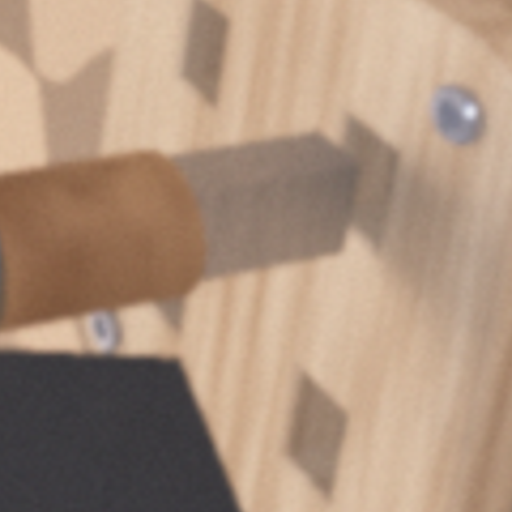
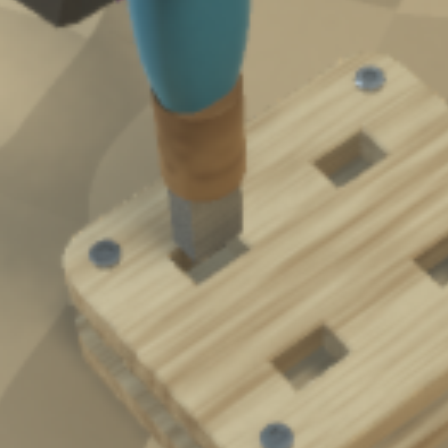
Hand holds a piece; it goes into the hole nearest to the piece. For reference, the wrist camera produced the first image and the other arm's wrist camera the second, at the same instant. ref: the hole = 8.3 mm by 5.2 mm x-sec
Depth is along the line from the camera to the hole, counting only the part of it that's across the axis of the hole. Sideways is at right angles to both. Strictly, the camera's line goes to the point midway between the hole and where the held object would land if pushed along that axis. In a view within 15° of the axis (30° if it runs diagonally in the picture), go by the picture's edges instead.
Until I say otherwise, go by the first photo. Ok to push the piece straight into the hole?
Yes. It's lined up and straight, so slide it straight in.
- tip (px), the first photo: (333, 190)
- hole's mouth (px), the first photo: (359, 180)
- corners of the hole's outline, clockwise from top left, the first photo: (343, 112), (394, 151), (375, 251), (326, 208)
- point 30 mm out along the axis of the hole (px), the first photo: (2, 247)
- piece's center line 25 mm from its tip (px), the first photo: (34, 245)
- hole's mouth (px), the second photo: (210, 251)
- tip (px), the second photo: (208, 237)
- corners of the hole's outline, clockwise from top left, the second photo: (171, 256), (223, 220), (250, 247), (197, 283)
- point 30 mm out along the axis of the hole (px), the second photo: (198, 100)
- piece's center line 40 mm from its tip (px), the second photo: (192, 21)
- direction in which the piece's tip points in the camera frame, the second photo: [0.03, 0.51, 0.86]
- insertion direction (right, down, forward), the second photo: [0.03, 0.51, 0.86]
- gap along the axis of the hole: 2.7 mm
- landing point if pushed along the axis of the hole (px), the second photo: (209, 249)
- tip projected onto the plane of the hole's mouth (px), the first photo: (362, 185)
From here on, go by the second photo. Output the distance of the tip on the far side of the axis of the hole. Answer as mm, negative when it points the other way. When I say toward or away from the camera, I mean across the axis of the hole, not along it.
0.4
